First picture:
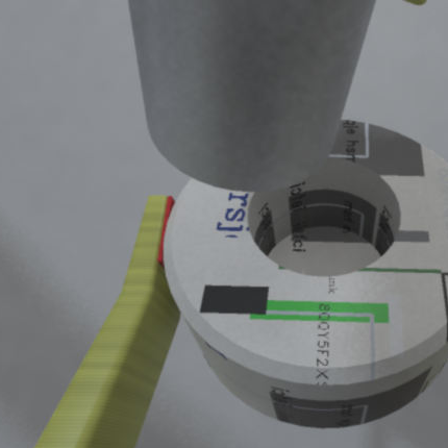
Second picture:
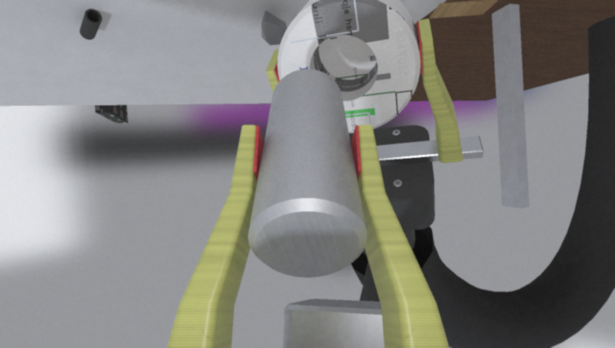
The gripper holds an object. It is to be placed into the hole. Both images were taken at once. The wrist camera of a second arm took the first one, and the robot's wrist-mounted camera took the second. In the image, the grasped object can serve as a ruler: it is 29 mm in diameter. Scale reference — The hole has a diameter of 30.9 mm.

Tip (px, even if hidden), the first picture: [243, 128]
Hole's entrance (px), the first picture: [324, 211]
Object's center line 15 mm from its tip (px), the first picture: [249, 46]
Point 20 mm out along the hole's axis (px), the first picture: [324, 135]
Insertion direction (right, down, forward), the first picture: [-0.01, 0.57, 0.82]
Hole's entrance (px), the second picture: [343, 70]
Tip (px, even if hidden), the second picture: [307, 100]
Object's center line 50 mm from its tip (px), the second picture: [307, 178]
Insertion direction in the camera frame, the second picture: [0.19, -0.63, 0.75]
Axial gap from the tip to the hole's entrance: 22.9 mm
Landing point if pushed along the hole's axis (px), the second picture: [316, 78]
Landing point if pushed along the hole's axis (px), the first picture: [259, 217]

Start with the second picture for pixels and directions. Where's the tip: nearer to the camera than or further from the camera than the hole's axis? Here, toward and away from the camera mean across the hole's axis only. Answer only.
Further

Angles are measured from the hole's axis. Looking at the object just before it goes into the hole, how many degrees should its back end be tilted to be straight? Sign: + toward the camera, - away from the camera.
-3.8°

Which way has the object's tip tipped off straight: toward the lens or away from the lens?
Away from the lens, by 3.8°.

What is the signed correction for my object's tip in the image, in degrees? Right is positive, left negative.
10.7°

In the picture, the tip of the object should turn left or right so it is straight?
right
